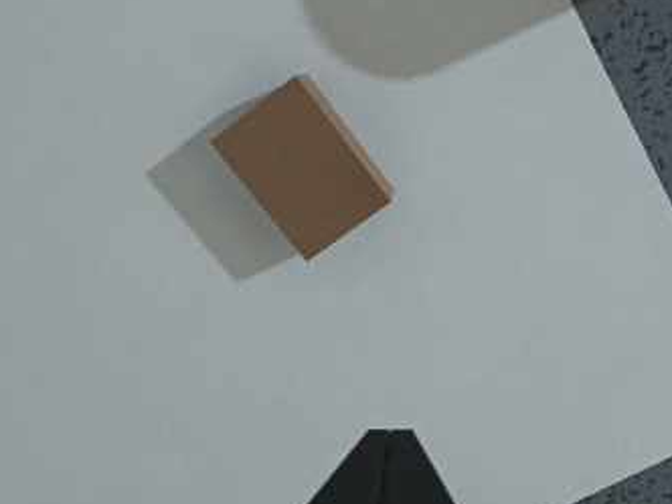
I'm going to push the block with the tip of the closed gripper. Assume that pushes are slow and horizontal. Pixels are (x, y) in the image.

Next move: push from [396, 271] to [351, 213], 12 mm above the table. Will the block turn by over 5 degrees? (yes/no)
no
